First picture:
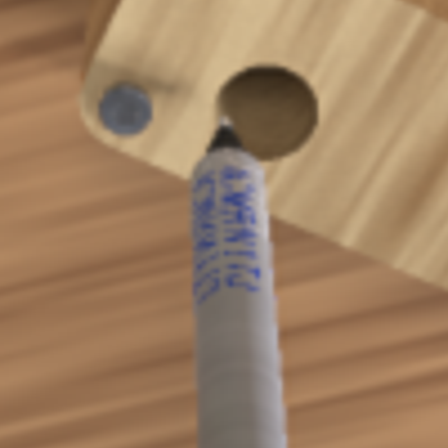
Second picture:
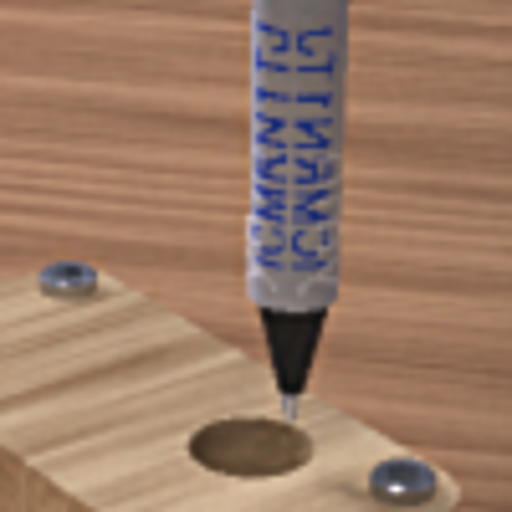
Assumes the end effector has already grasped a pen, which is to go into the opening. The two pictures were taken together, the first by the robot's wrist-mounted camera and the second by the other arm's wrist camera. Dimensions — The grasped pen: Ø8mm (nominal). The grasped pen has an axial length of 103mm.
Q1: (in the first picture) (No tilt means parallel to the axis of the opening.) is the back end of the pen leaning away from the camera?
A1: yes
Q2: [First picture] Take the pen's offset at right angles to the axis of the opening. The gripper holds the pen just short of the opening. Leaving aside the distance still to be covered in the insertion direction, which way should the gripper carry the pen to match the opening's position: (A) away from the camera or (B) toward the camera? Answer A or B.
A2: A
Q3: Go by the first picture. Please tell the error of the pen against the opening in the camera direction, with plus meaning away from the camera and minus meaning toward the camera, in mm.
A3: -2 mm
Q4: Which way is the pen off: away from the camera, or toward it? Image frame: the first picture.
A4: toward
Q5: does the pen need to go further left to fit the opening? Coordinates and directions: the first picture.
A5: no
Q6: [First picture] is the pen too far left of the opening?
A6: yes
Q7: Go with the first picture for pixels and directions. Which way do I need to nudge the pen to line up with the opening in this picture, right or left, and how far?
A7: Right, 5 mm
